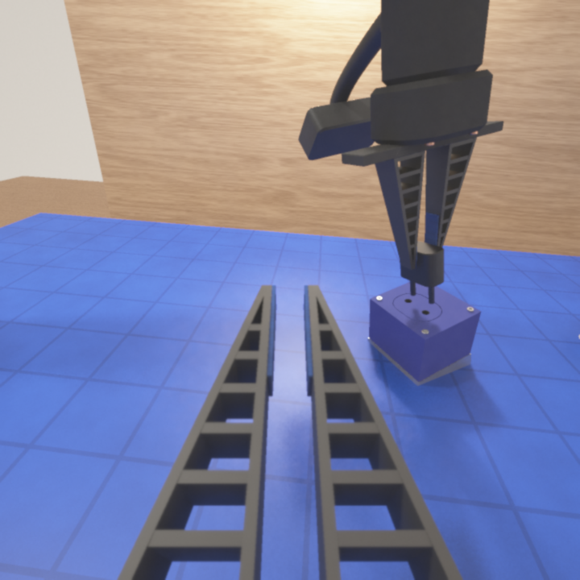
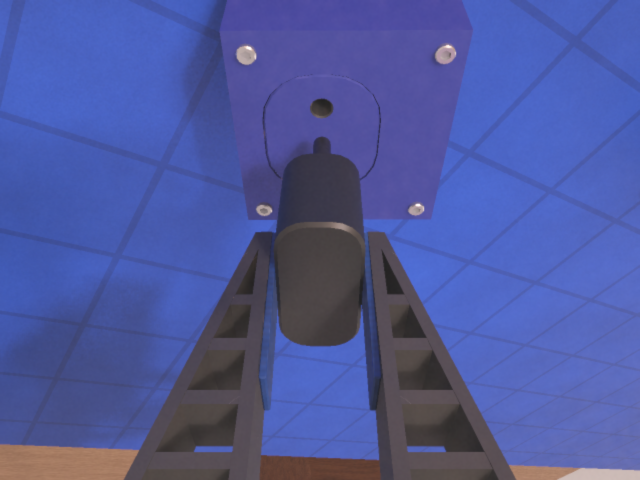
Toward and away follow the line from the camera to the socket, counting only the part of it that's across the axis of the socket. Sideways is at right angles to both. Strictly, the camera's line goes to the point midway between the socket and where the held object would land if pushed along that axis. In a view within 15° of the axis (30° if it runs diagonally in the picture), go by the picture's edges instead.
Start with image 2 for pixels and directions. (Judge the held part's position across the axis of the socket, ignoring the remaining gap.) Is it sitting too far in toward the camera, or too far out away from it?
Too far out away from it

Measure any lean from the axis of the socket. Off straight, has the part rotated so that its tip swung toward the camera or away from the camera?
Away from the camera

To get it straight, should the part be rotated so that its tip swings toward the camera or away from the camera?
Toward the camera
